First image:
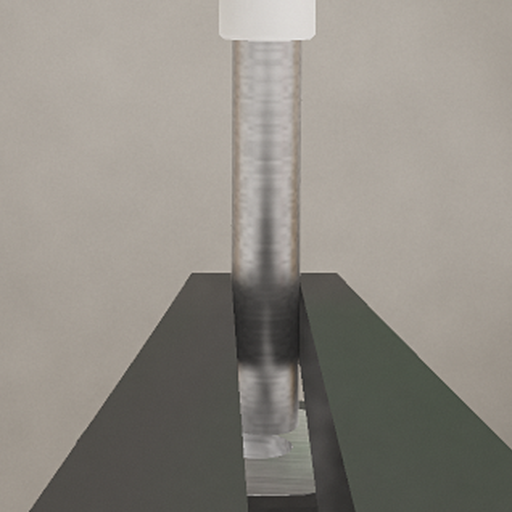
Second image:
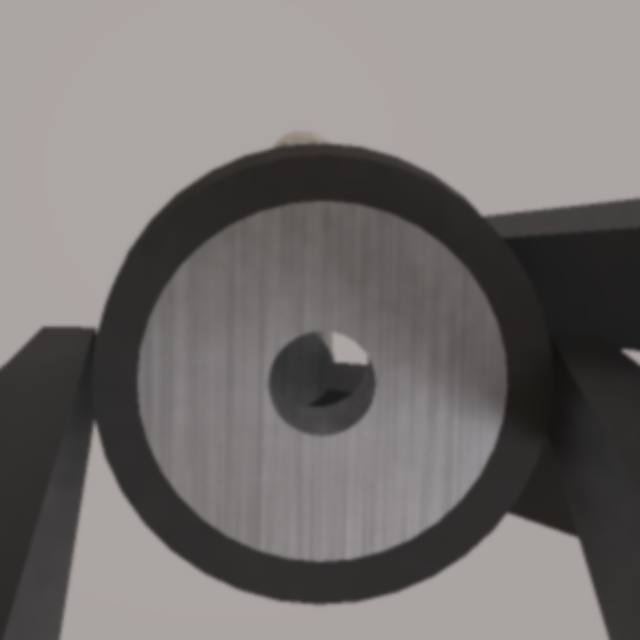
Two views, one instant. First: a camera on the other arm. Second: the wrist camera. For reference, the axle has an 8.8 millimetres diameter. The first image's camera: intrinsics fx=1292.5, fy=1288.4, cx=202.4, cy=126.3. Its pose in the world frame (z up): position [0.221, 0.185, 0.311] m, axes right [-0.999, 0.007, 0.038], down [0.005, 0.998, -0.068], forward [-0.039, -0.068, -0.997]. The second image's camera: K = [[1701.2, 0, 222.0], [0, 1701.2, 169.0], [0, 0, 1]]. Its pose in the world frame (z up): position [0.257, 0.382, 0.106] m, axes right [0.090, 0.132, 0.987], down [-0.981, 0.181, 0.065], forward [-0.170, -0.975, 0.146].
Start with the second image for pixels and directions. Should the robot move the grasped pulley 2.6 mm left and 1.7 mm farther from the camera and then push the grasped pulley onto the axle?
Not yet. Swing the grasped pulley's tail end 2° left and 2° farther from the camera, pivoting on its leading end. Then make that move, and push it straight on.
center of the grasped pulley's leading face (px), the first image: (251, 444)
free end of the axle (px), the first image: (264, 423)
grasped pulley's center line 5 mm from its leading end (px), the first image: (250, 482)
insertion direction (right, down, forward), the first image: [0.00, -0.99, -0.12]
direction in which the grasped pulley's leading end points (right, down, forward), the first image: [0.04, -1.00, -0.08]
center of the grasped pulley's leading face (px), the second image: (317, 357)
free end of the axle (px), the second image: (292, 367)
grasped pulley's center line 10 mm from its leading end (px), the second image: (321, 382)
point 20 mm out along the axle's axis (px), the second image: (289, 427)
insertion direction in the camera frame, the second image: [0.05, -0.17, 0.98]
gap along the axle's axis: 1.9 mm
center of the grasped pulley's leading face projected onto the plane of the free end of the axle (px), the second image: (317, 352)
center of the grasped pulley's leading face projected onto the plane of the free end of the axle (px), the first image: (251, 430)
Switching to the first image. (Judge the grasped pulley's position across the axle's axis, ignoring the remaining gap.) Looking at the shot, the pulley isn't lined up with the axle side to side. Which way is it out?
Left
